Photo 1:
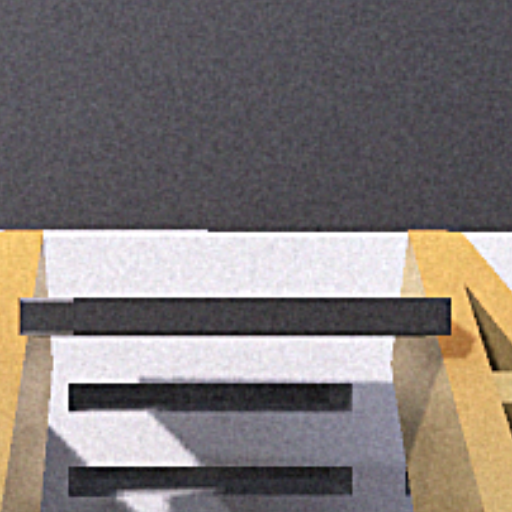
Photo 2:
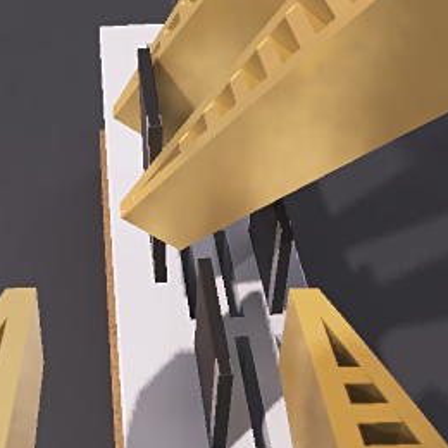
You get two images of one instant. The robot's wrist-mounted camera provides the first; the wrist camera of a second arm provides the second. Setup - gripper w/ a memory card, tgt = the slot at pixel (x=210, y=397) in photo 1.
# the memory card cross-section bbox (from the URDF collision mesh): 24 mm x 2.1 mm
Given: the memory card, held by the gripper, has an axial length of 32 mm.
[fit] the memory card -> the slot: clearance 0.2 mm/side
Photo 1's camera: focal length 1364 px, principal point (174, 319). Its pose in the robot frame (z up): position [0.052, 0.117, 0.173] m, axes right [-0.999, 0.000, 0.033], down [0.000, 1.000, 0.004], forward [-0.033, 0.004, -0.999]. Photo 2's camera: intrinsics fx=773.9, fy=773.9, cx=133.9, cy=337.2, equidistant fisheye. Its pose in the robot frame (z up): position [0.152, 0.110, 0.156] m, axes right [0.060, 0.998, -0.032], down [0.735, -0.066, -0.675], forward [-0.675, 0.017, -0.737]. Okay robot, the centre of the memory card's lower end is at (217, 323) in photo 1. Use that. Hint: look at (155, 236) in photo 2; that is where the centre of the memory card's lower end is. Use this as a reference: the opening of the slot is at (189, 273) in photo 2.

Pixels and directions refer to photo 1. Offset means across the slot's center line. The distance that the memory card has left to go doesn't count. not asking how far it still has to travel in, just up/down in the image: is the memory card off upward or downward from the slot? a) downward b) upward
b
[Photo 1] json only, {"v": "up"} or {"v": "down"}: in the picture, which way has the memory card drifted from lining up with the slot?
{"v": "up"}
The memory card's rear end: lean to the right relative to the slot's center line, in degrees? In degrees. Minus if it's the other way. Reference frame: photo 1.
-1.9
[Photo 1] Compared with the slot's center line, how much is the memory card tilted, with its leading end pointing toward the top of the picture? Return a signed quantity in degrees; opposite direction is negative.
-1.1
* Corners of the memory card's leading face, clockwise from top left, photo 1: (65, 310), (369, 310), (369, 337), (65, 337)
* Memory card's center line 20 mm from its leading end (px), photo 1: (226, 320)
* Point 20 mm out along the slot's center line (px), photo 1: (227, 415)
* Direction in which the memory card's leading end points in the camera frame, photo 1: [0.00, 0.02, 1.00]
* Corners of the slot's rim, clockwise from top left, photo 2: (176, 232), (189, 232), (204, 319), (190, 320)
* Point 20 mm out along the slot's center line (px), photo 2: (191, 188)
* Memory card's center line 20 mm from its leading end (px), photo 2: (151, 146)
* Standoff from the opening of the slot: 0.97 cm
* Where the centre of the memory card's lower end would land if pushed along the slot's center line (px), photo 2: (156, 275)
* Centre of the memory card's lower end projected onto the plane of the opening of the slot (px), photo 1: (209, 323)
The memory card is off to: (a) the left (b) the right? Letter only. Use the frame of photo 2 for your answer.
a
